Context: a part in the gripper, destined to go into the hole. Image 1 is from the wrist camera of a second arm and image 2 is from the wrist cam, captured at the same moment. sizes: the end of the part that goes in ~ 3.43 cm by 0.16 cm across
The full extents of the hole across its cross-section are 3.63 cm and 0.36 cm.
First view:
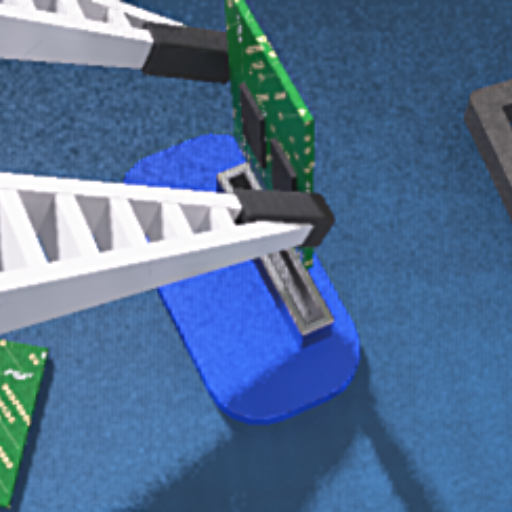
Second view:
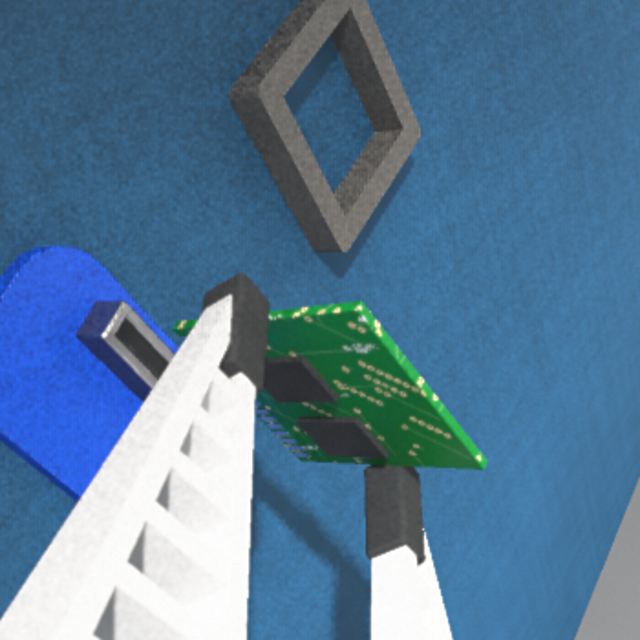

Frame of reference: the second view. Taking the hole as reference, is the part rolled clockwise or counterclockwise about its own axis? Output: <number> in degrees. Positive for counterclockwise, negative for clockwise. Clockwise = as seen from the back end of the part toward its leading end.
-3
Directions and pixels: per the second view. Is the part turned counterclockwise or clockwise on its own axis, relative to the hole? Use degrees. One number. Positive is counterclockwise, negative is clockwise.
-3
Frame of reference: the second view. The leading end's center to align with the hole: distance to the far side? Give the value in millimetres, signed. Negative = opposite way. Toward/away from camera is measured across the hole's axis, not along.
+1.4
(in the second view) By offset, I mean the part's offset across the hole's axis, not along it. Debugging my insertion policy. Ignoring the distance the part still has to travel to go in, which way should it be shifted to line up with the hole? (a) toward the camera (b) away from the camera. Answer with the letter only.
b
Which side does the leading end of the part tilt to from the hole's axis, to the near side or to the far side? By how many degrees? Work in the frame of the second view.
7° to the far side
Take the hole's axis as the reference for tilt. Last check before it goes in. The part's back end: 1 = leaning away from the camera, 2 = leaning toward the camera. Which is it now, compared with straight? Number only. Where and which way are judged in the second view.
2
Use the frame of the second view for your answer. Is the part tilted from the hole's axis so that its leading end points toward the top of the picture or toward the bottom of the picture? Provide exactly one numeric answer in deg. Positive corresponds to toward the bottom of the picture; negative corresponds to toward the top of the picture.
+4
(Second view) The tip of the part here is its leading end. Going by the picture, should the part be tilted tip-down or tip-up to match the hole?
tip-up
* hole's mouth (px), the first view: [274, 245]
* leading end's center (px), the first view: [273, 202]
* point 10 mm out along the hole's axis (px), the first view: [277, 219]
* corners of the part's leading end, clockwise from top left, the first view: [234, 140], [242, 138], [313, 268], [305, 271]
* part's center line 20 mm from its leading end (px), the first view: [270, 128]
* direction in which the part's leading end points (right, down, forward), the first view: [0.05, 0.43, 0.90]
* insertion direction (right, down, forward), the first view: [-0.02, 0.30, 0.95]
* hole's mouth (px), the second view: [186, 392]
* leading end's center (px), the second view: [242, 395]
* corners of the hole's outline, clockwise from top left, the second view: [127, 317], [245, 441], [236, 458], [116, 335]
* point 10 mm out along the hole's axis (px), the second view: [228, 396]
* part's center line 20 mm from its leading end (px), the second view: [329, 393]
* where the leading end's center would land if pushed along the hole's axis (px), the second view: [180, 389]
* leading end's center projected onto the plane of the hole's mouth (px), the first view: [269, 240]
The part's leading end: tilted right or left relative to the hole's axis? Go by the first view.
right
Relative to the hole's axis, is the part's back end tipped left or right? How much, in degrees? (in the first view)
5° left
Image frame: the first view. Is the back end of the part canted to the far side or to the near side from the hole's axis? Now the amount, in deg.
7° to the far side
